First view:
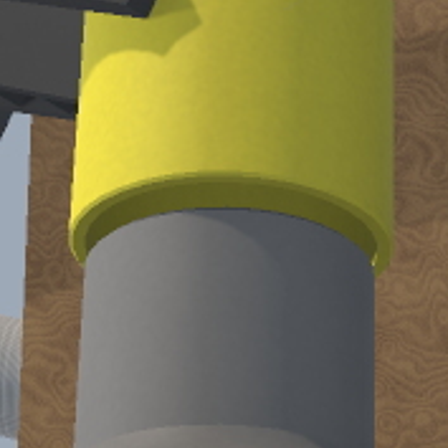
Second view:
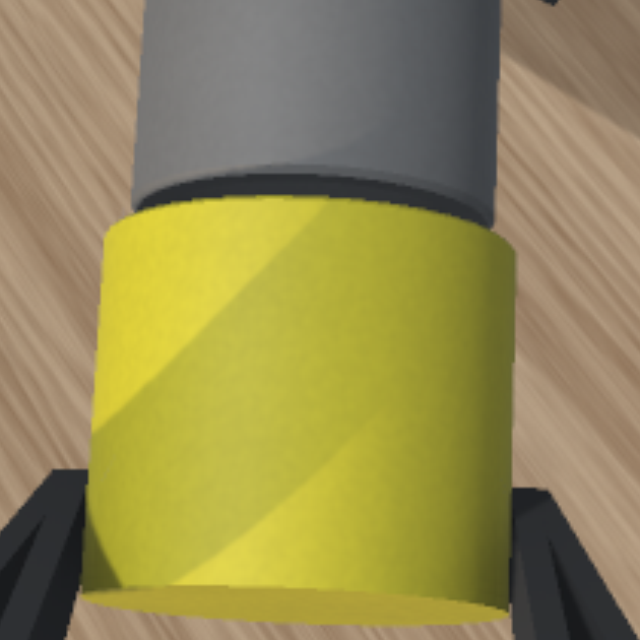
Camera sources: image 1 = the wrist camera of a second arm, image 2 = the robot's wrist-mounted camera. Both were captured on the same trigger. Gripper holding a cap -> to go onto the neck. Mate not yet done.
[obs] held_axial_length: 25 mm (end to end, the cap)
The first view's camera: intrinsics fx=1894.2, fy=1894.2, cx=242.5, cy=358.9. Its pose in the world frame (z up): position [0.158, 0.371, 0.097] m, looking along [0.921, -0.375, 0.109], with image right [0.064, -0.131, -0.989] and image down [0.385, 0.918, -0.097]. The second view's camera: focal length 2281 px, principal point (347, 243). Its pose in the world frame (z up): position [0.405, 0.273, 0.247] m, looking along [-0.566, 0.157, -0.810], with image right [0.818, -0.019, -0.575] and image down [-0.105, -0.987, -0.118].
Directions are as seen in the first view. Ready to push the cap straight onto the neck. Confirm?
Yes. It's lined up and straight, so slide it straight on.
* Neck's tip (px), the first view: (229, 270)
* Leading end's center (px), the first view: (231, 250)
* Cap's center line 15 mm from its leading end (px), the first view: (236, 105)
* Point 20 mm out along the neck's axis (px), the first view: (235, 77)
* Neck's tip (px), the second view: (312, 221)
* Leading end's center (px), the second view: (310, 248)
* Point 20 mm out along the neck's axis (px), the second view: (298, 502)
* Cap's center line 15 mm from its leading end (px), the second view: (301, 458)
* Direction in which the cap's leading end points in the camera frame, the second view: [0.04, -0.97, 0.24]
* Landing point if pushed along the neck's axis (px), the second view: (312, 222)
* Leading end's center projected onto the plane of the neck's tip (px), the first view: (230, 270)
